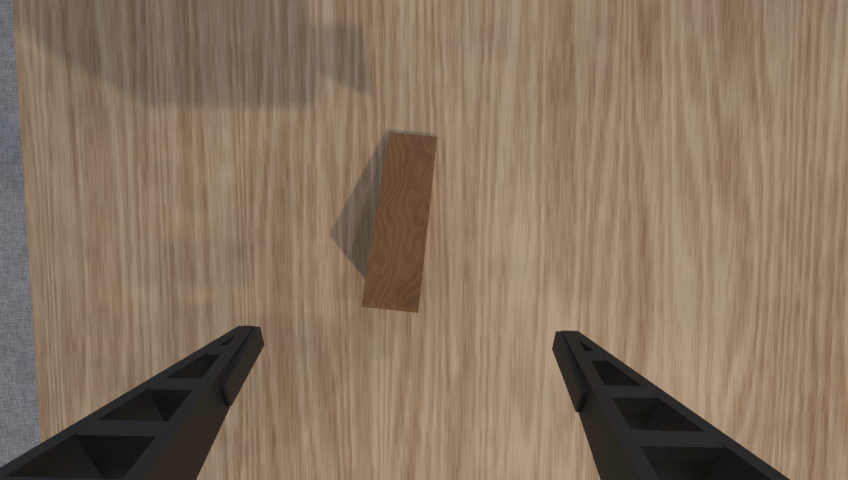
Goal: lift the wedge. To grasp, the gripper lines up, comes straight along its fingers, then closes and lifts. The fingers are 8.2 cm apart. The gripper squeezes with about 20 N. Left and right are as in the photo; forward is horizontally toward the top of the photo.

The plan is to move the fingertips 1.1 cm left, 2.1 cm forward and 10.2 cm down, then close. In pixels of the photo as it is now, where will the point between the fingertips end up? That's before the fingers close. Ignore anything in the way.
(398, 242)

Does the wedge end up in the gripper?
Yes.
